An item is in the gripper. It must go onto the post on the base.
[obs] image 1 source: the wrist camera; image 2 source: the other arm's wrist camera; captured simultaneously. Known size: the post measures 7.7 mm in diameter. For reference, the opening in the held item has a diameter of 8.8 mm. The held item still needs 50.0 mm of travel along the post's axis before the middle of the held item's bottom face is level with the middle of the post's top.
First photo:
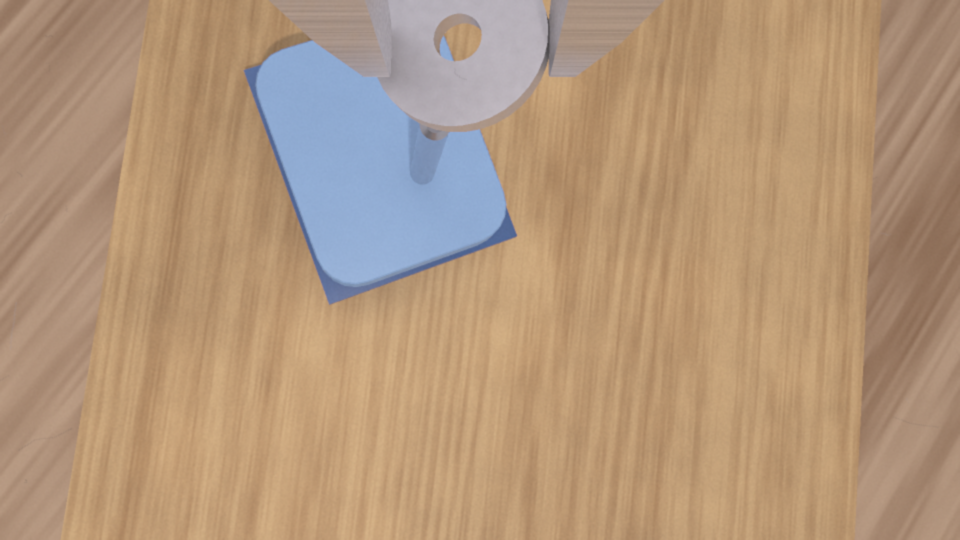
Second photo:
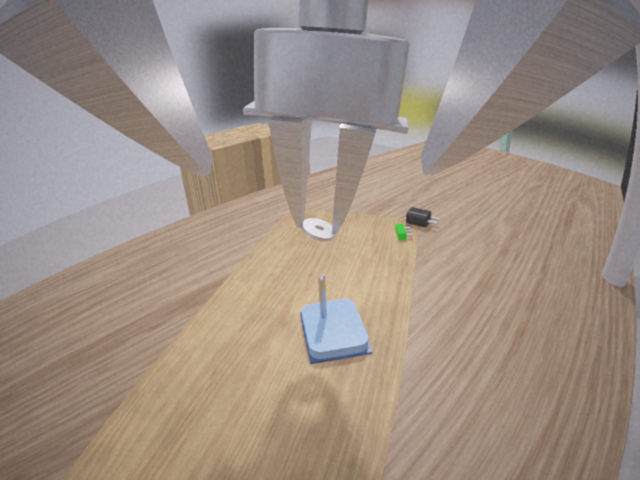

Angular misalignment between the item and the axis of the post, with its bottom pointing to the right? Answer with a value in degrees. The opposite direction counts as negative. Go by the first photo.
19.1
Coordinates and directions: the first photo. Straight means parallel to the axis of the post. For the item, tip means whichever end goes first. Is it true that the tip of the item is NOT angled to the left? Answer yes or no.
yes
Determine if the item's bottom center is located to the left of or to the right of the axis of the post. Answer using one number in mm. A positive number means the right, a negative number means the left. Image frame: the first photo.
1
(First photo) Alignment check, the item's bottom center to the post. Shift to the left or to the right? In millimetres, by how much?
left, 1 mm
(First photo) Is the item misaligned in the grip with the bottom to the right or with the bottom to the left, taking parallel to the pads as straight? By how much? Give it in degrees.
right, 12.0°
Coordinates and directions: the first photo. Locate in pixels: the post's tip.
(435, 123)
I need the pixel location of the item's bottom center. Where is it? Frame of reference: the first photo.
(463, 46)
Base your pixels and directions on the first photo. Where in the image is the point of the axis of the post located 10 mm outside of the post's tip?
(439, 111)
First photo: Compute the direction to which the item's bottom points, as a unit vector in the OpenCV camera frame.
[0.21, 0.11, 0.97]
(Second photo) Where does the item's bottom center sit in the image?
(318, 231)
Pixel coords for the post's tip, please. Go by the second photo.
(321, 276)
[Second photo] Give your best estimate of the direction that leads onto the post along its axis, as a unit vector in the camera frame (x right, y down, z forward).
[0.04, 0.86, 0.50]
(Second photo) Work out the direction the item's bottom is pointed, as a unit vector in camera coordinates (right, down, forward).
[-0.29, 0.79, 0.54]
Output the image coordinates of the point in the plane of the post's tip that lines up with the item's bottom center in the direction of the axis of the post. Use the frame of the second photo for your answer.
(320, 275)
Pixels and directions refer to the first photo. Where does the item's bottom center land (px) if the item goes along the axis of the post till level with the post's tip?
(440, 124)
